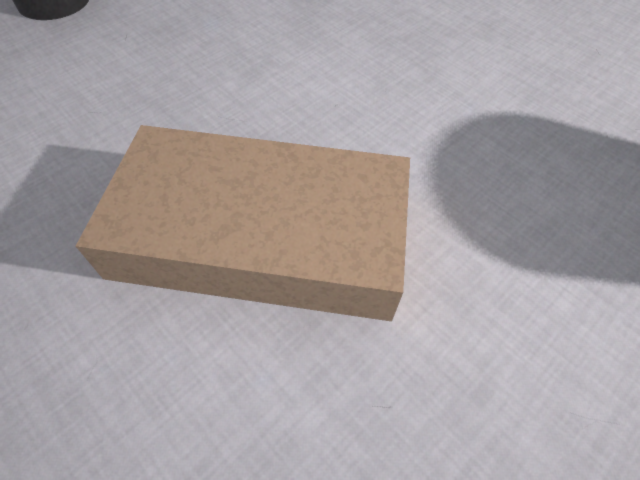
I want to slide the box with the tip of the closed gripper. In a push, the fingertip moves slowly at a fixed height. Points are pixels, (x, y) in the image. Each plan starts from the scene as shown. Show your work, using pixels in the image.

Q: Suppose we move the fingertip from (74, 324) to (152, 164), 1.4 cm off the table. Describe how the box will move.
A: Center of mass: (259, 217)
Looking along the push, its line passes 5.5 cm left of the center of mass.
Pushing on the left turns it clockwise.
Answer: It slides, and turns clockwise by about 40° (seen from above).

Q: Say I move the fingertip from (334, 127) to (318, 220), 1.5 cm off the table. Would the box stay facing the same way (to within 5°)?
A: Center of mass: (259, 217)
Looking along the push, its line passes 2.6 cm left of the center of mass.
Pushing on the left turns it clockwise.
Answer: No.

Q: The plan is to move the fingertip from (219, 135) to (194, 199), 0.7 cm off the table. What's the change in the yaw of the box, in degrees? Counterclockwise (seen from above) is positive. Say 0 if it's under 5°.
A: Center of mass: (259, 217)
Looking along the push, its line passes 3.3 cm right of the center of mass.
Pushing on the right turns it counterclockwise.
Answer: 21

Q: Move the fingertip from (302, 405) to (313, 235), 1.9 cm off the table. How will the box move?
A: Center of mass: (259, 217)
Looking along the push, its line passes 2.4 cm right of the center of mass.
Pushing on the right turns it counterclockwise.
Answer: It slides, and turns counterclockwise by about 20° (seen from above).

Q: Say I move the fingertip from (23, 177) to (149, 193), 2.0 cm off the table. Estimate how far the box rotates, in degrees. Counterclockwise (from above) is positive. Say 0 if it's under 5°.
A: Center of mass: (259, 217)
The line of the push goes through the center of mass.
That leaves almost no lever to turn it.
Answer: 0

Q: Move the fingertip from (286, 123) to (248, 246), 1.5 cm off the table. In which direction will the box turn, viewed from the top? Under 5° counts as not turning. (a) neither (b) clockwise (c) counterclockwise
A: Center of mass: (259, 217)
The line of the push goes through the center of mass.
That leaves almost no lever to turn it.
Answer: a
